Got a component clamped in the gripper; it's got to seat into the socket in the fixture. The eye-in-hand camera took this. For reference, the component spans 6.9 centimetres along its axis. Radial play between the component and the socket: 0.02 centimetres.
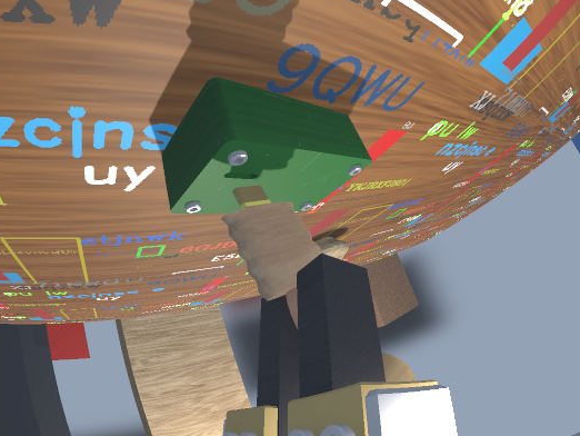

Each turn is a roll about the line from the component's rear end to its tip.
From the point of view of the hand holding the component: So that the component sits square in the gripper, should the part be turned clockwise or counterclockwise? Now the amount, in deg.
0.0°
